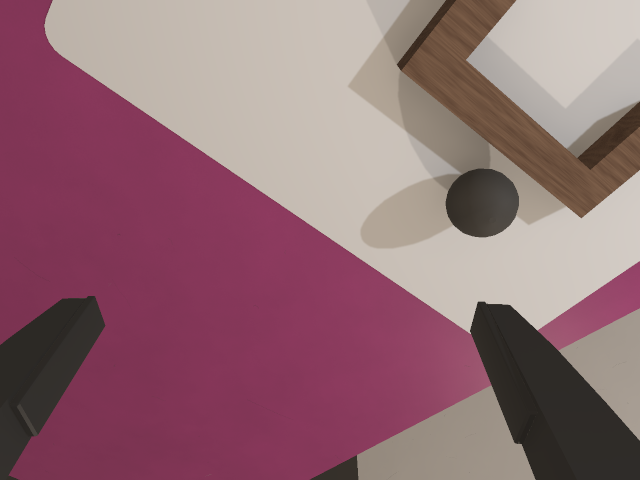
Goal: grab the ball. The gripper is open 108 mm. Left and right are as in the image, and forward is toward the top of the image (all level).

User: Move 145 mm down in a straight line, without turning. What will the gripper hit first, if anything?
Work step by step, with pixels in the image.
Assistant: Path of the gripper's tip: (286, 313) to (306, 141)
Height above the table: 134 mm to -11 mm
After 135 mm, a finger hits the table at (407, 140).
Answer: The table
